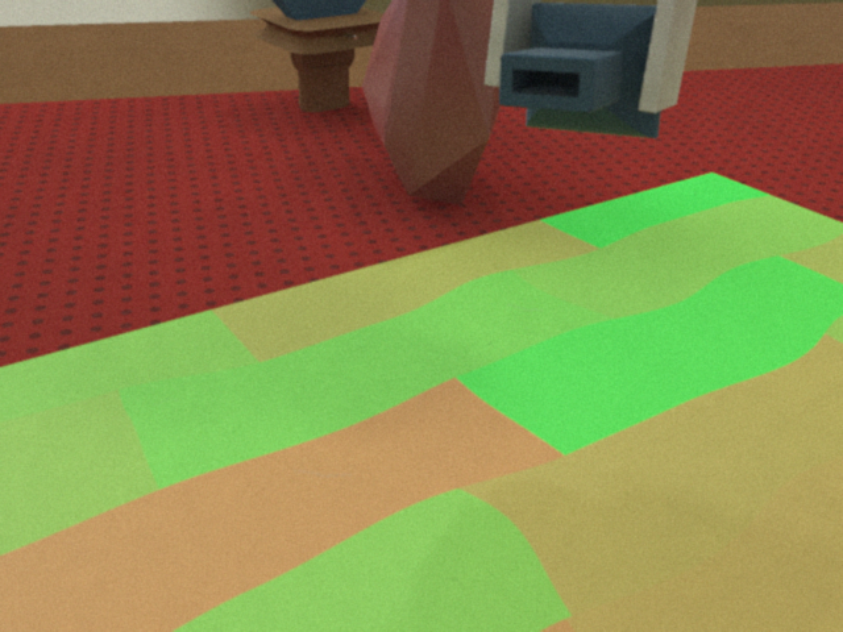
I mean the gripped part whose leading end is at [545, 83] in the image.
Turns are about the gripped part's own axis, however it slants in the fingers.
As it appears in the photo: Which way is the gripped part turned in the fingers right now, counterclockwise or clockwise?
Counterclockwise
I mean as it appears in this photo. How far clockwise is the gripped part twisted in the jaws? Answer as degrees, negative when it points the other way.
-4.8
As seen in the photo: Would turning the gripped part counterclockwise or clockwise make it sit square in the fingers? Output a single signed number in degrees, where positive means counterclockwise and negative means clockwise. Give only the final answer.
-4.8
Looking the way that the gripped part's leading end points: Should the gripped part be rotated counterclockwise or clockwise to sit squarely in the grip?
Counterclockwise
